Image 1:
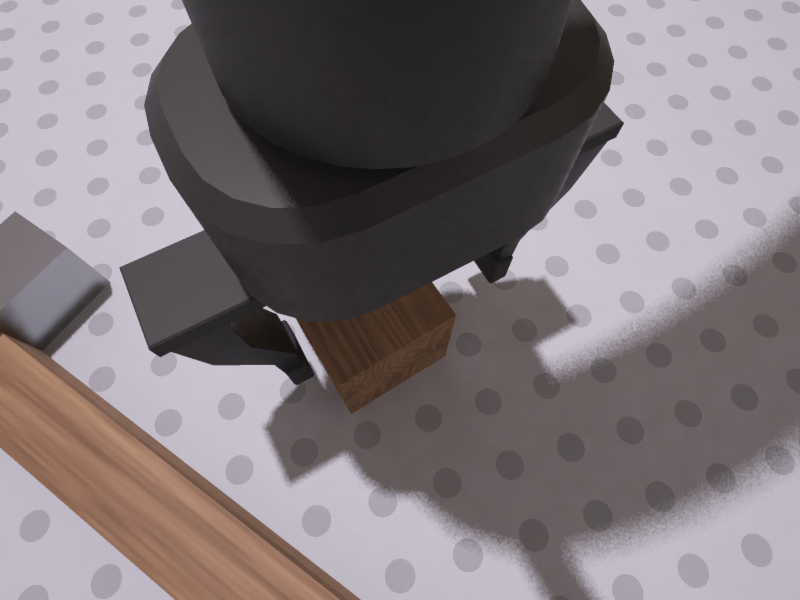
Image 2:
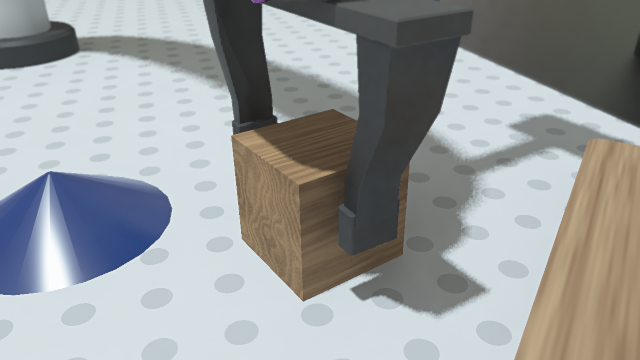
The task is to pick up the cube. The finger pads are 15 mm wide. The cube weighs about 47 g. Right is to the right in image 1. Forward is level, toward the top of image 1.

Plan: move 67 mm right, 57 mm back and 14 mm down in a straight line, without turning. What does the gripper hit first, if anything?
The cube
